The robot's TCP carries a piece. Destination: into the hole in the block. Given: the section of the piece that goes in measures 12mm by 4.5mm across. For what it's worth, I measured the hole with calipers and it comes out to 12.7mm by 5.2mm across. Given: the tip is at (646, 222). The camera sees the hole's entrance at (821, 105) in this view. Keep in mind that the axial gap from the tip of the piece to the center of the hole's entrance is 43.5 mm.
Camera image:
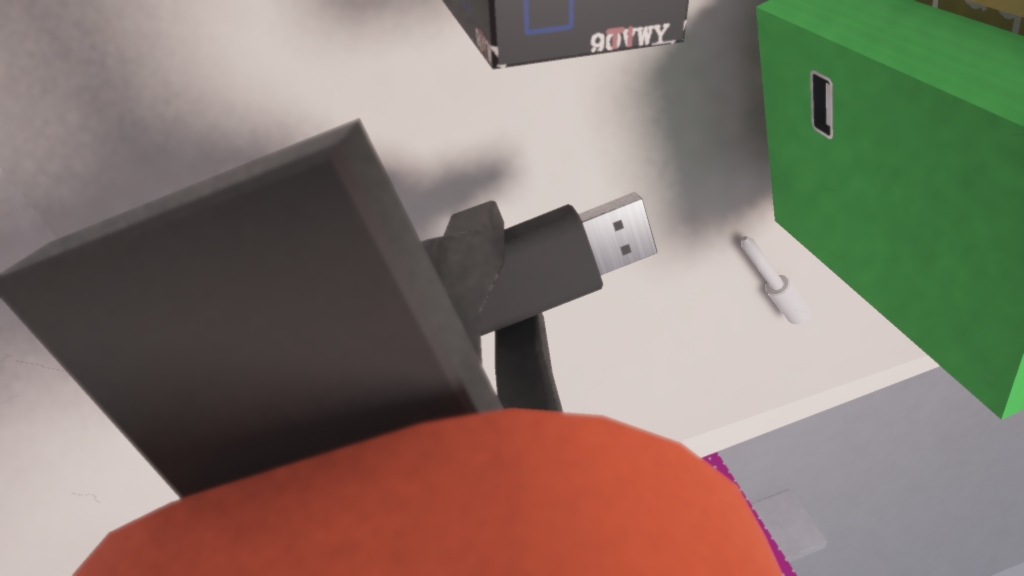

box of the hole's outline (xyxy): [812, 72, 830, 136]
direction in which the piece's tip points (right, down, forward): [0.93, -0.37, -0.04]
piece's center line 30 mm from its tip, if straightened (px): (504, 291)
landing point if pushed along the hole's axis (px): (855, 121)
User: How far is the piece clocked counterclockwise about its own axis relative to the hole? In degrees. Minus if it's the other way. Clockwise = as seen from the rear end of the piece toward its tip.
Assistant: 15
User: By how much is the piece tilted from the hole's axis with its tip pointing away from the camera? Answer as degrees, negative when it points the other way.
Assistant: -1
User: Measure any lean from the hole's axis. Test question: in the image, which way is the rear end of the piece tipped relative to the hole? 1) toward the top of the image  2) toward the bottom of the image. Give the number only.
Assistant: 1
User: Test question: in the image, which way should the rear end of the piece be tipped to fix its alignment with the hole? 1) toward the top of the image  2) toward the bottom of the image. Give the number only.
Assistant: 2
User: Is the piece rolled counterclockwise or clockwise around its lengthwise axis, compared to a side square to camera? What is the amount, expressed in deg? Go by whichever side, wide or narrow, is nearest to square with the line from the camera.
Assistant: clockwise, 26°
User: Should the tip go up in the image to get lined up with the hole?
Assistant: yes
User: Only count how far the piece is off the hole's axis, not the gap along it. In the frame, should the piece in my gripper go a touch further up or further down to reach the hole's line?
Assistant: up
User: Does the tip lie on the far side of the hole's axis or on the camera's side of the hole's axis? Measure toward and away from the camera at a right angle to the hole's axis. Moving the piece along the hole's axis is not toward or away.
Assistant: camera's side
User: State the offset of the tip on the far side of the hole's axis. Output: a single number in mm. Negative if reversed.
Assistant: -7.9
